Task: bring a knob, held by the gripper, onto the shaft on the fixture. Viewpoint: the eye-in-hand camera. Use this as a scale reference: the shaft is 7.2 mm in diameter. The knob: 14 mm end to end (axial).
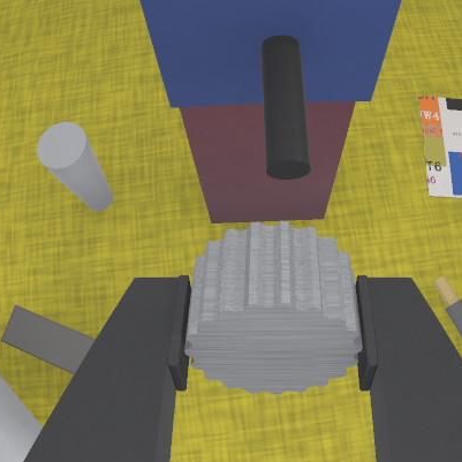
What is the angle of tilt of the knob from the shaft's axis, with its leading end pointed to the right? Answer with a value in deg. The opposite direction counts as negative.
1.5

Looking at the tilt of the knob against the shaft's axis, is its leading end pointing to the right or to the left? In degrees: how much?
1.5° right

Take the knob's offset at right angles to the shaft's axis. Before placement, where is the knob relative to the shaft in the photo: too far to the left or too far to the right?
It's too far to the left.

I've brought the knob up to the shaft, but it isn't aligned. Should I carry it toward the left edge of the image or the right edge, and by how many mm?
The right edge, 3.2 mm

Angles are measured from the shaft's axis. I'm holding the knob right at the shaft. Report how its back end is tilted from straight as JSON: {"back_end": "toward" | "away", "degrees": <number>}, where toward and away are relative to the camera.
{"back_end": "toward", "degrees": 24.7}

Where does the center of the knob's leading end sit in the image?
(273, 277)

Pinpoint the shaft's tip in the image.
(288, 170)

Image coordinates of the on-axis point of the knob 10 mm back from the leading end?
(273, 333)

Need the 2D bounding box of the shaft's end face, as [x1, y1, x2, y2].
[266, 160, 310, 179]

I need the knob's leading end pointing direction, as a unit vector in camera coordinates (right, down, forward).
[0.00, -0.75, 0.66]

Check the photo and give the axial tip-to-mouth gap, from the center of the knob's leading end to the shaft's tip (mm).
17.4

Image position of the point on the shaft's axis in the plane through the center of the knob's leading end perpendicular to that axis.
(294, 275)

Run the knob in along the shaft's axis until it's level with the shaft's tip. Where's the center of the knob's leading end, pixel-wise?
(268, 173)
